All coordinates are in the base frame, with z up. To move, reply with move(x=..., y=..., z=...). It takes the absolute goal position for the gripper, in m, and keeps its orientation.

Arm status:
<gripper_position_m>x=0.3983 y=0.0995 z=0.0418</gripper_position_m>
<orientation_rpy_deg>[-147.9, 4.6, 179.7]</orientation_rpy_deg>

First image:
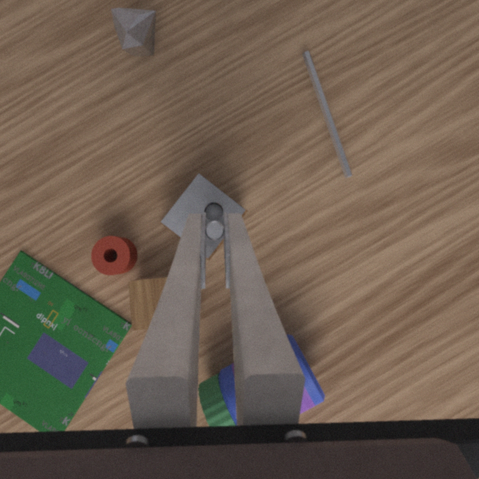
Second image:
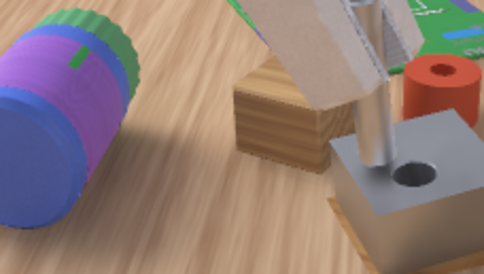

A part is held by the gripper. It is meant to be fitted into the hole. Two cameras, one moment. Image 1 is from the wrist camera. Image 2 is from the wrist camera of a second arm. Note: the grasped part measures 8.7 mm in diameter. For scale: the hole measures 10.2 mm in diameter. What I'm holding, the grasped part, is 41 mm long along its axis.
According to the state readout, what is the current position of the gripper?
x=0.3983 y=0.0995 z=0.0418
